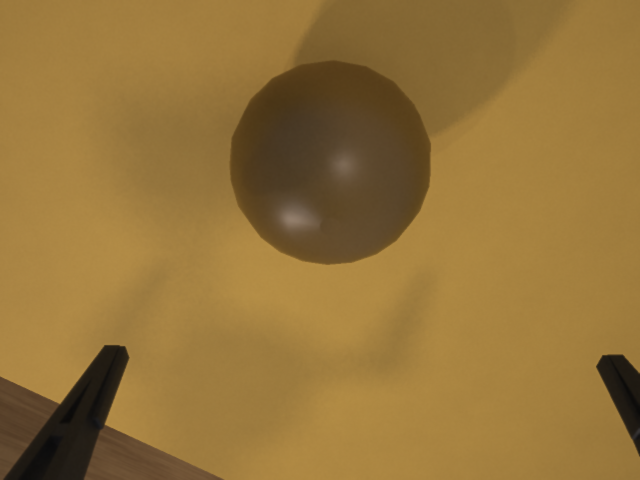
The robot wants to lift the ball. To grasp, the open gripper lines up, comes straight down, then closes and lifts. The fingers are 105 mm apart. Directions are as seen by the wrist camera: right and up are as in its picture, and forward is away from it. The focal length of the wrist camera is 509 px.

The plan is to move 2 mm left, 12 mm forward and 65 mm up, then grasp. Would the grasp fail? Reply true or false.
true
